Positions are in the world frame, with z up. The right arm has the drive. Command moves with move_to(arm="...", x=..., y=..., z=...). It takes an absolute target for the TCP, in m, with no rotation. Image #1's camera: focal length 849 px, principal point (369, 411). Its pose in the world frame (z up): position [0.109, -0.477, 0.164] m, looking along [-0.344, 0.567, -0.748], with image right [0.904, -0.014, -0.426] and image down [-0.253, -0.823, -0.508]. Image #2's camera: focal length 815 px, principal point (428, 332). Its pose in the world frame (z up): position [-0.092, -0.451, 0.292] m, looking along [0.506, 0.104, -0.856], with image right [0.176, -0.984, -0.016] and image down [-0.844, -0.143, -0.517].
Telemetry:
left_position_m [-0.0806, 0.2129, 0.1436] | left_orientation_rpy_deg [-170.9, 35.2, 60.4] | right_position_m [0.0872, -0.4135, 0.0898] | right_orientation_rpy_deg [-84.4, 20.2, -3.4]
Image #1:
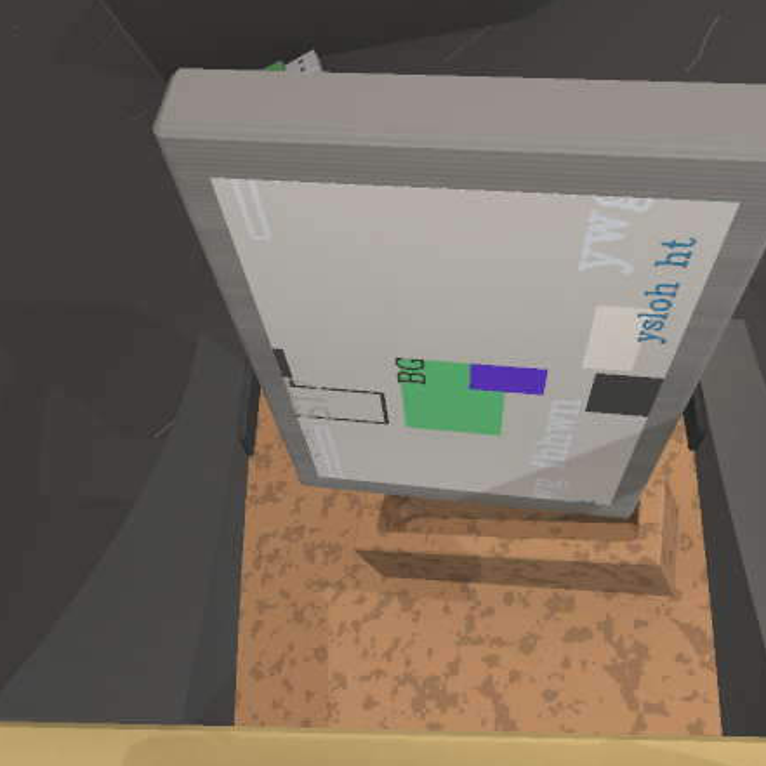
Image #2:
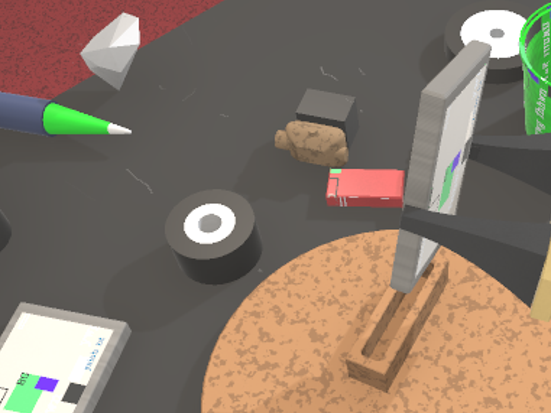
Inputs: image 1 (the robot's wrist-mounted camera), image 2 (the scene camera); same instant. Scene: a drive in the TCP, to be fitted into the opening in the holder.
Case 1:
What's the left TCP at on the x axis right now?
-0.0806
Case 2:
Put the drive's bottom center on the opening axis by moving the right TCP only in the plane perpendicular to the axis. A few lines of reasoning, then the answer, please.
Now at [0.0872, -0.4135, 0.0898]
Move by [-0.0035, 0.0095, 0.0000]
x: 0.0872 - 0.0035 = 0.0837
y: -0.4135 + 0.0095 = -0.4040
z: 0.0898 + 0.0000 = 0.0898
Answer: move_to(arm="right", x=0.0837, y=-0.4040, z=0.0898)
